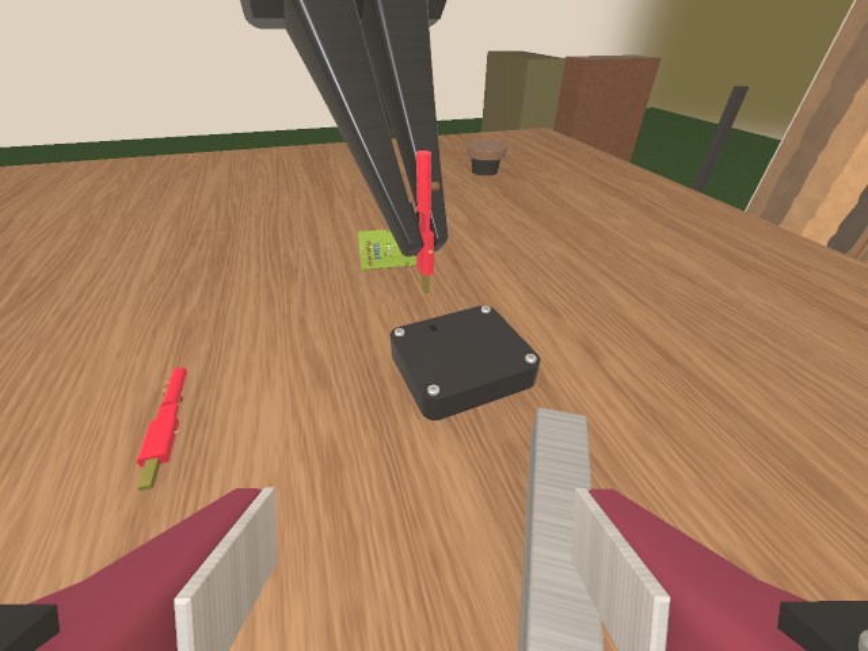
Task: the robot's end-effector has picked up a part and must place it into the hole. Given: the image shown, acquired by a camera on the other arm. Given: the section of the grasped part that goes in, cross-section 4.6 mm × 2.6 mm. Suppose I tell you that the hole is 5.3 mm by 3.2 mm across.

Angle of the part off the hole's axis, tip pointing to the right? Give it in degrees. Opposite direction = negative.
0.1
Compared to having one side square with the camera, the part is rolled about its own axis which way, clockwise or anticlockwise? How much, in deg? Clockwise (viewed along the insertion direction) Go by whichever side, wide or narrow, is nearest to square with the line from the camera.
Can't tell exactly from this view: somewhere between 22.0° clockwise and 38.0° anticlockwise. A closer look or another angle would help.
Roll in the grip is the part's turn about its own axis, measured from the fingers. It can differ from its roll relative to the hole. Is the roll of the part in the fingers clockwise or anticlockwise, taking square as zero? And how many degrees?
Can't tell exactly from this view: somewhere between 28.0° clockwise and 32.0° anticlockwise. I'd look again from closer, or from another side.
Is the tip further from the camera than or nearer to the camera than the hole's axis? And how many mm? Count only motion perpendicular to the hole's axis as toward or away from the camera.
Nearer, 1 mm
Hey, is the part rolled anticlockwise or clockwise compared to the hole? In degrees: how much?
Can't tell exactly from this view: probably between 27.0° clockwise and 32.0° anticlockwise. I'd look again from closer, or from another side.
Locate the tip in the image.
(425, 290)
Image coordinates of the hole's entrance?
(433, 328)
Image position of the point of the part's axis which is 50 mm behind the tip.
(424, 190)
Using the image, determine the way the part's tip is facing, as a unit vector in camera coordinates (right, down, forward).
[-0.01, 0.78, 0.63]
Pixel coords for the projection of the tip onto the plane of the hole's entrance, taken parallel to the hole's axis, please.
(425, 329)
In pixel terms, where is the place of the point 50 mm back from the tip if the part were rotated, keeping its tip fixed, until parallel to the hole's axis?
(424, 190)
